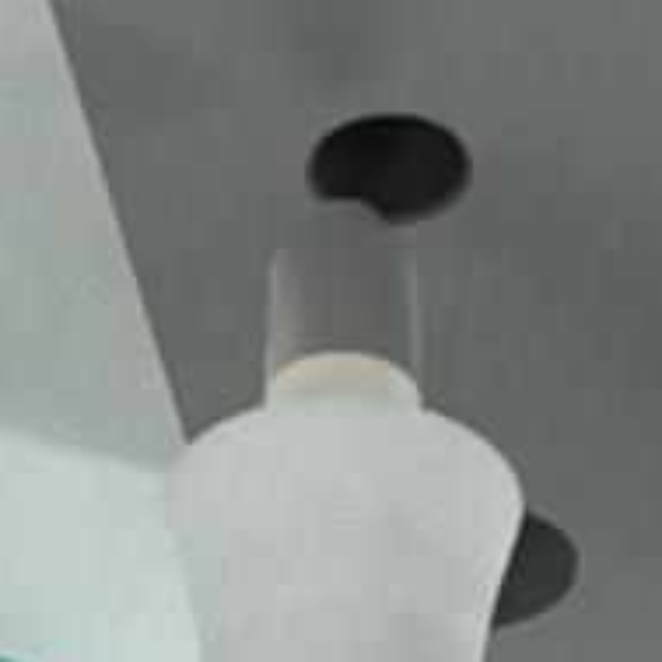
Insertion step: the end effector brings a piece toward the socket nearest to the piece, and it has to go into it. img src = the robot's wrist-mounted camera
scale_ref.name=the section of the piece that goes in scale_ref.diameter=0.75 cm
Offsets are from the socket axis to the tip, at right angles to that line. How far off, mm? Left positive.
3 mm

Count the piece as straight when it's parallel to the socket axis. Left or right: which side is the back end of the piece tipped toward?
Left

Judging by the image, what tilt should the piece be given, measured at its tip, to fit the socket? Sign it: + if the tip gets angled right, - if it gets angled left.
-2°

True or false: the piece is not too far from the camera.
True
